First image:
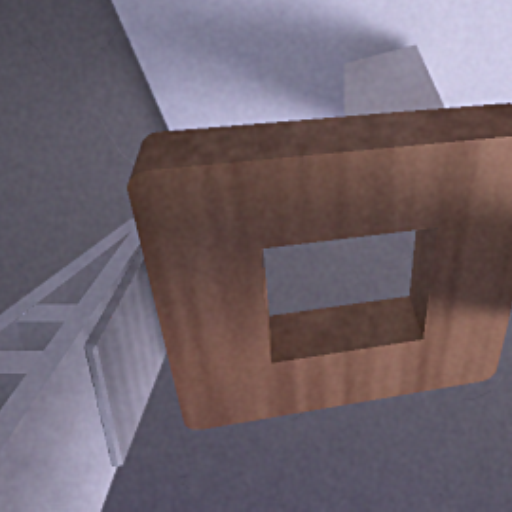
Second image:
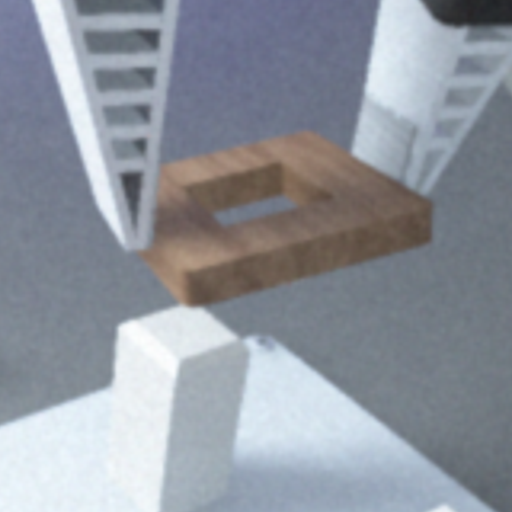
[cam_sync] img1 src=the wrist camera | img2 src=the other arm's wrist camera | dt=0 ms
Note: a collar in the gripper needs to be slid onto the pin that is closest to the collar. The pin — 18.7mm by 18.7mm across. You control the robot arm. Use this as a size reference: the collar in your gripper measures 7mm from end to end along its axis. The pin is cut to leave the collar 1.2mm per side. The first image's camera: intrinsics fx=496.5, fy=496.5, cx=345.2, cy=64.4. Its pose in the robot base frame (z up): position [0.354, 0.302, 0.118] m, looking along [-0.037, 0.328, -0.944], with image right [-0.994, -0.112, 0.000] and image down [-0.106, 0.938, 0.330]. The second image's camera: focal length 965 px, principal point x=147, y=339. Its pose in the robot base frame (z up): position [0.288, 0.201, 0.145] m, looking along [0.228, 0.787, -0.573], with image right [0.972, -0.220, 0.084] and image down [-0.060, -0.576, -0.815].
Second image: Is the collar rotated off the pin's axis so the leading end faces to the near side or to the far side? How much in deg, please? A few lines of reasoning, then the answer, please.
Leading end at x=257, y=227
10 mm back along its center line: x=254, y=176
If it were straight, that would be at x=265, y=177
The difference has a component of 1.0 px to the far side
At about 2.37 px/mm, that's 1.0 / 2.37 = 0.4 mm
Its rear end leans asin(0.4 / 10) = 2° that way, so its leading end points to the near side
So: 2 deg to the near side

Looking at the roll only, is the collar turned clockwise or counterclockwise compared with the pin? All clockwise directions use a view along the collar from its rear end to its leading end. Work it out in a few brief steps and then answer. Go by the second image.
Across its leading end, its midline runs from x=140, y=257 to x=367, y=198
Matched to the pin, that would run from x=156, y=270 to x=347, y=188
So it's rolled about 16° clockwise
So: clockwise

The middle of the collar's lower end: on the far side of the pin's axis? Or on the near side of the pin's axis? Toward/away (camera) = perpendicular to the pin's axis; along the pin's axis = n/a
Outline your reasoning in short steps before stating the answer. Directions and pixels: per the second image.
The second image: leading end at x=257, y=227, pin at x=186, y=329
The first image: leading end at x=341, y=254, pin at x=407, y=172
Let g be the gap along the axis, d the offset away from the second image's camera, and s the offset to the right in the second image
s ≈ 10.4 mm
In the second image it looks 20.5 mm out along the axis: 0.83 g + 0.56 d - 0.02 s = 20.5
In the first image it looks -11.4 mm across the axis (right is positive): -0.65 d - 0.76 s = -11.4
Solving: g = 21.3 mm, d = 5.4 mm
So: far side

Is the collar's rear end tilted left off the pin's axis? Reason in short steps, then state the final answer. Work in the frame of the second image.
Leading end at x=257, y=227
10 mm back along its center line: x=254, y=176
If it were straight, that would be at x=265, y=177
The difference has a component of 11.7 px left
At about 5.6 px/mm, that's 11.7 / 5.6 = 2.1 mm
Its rear end leans asin(2.1 / 10) = 12° that way, so its leading end points right
So: yes

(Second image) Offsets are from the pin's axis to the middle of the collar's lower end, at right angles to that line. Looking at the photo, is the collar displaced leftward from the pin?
No

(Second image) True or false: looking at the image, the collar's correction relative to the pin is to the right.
False

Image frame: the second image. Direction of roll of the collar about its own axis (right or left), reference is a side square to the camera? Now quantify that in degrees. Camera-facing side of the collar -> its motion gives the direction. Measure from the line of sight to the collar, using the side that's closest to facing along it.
23 deg right

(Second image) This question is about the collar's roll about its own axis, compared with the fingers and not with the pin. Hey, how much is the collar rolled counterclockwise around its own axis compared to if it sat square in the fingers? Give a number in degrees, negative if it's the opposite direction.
-1
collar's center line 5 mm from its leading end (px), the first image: x=347, y=285
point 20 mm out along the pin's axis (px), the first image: x=424, y=248
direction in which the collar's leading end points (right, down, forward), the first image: [-0.17, -0.45, 0.88]
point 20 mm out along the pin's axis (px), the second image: x=197, y=239
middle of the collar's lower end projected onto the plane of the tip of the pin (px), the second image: x=241, y=322
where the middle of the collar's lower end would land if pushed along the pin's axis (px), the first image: x=342, y=172

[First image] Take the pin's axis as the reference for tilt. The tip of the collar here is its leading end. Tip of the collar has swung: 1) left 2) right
1
